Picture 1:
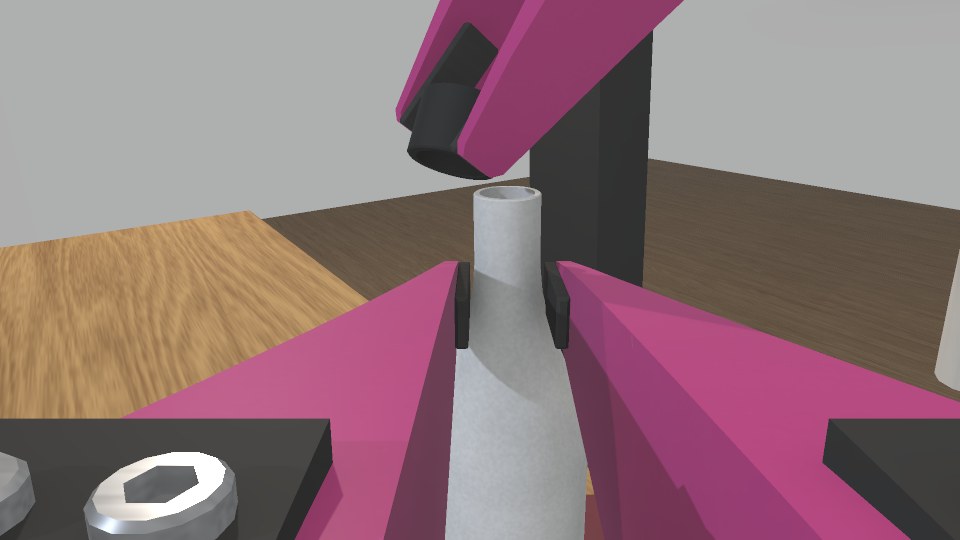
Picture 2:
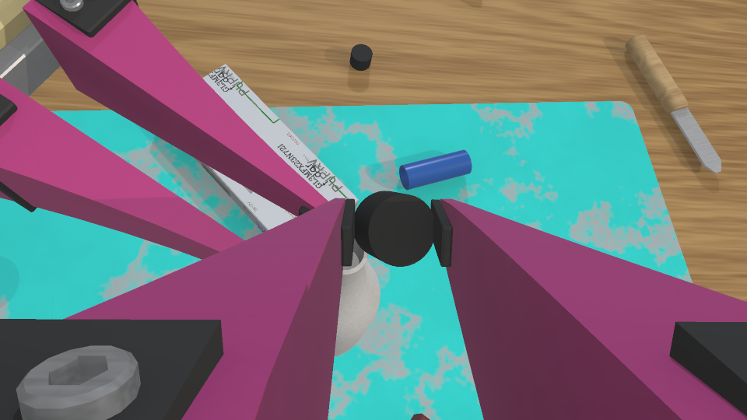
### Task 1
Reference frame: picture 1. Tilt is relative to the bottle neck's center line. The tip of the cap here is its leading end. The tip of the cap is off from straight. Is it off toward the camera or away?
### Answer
toward
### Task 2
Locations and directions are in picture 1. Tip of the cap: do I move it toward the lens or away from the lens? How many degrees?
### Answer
Away from the lens, 26.0°
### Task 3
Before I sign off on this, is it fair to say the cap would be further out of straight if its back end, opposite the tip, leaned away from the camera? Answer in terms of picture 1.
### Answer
Yes
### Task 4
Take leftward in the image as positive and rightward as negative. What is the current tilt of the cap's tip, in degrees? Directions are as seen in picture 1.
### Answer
15.0°
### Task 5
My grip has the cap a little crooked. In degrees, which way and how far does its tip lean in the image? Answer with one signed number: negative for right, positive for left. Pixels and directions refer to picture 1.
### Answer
15.0°
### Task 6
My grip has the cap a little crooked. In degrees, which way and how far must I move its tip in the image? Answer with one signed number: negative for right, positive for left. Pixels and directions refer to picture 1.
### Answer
-15.0°
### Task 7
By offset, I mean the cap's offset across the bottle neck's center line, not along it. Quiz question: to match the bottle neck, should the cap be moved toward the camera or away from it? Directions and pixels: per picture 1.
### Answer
Toward it
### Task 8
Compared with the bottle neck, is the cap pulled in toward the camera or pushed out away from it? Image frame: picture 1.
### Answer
Pushed out
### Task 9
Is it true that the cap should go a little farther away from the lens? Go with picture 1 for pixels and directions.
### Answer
No
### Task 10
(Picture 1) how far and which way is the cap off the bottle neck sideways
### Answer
9.5 mm left
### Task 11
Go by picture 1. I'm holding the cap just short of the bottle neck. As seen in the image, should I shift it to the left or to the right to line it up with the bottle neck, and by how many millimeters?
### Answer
To the right, 9.5 mm
